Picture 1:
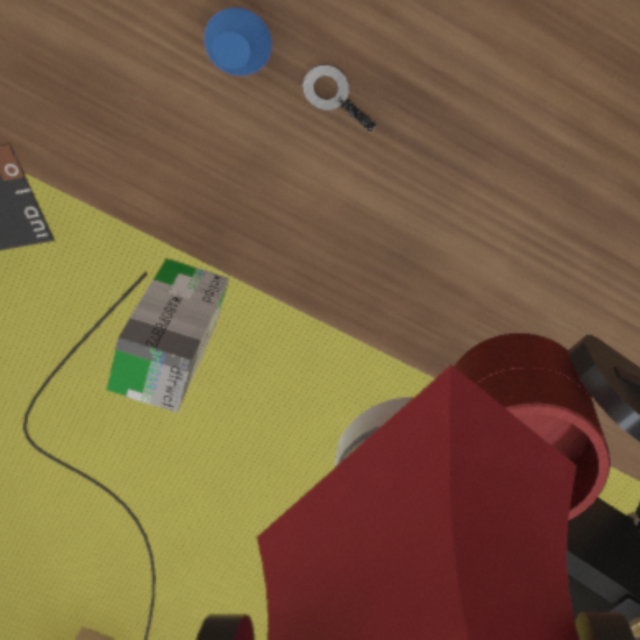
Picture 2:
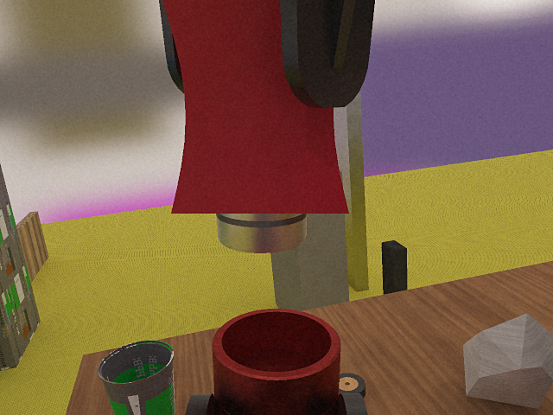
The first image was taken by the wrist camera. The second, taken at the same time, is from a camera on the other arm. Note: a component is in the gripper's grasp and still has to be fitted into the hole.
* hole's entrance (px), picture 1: (530, 470)
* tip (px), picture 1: (411, 456)
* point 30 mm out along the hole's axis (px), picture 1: (557, 603)
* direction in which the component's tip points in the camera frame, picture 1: [0.01, -0.43, 0.90]
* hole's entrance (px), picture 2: (276, 338)
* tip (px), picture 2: (262, 237)
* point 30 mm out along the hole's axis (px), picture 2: (276, 208)
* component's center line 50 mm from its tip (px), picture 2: (260, 38)
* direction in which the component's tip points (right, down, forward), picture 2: [0.00, 0.96, 0.28]
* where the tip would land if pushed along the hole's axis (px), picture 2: (262, 287)
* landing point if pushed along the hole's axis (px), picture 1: (411, 402)

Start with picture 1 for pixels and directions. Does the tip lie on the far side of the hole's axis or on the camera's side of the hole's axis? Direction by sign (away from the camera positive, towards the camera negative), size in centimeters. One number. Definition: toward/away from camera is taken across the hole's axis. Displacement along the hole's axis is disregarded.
-1.71

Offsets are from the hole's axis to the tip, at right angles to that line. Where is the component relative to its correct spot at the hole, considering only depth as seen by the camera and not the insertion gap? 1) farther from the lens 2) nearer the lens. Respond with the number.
2

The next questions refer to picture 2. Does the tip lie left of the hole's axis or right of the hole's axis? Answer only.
left

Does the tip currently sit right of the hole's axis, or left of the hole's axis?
left
